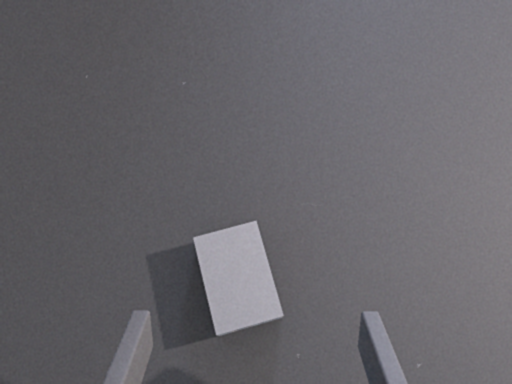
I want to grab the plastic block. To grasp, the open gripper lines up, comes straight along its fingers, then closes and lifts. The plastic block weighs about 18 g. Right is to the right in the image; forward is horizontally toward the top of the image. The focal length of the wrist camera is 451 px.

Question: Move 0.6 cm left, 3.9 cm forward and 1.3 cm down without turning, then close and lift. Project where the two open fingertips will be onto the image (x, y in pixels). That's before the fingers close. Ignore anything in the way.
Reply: (151, 231) and (330, 232)

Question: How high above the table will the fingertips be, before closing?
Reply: 3.3 cm

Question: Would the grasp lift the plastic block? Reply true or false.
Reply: false
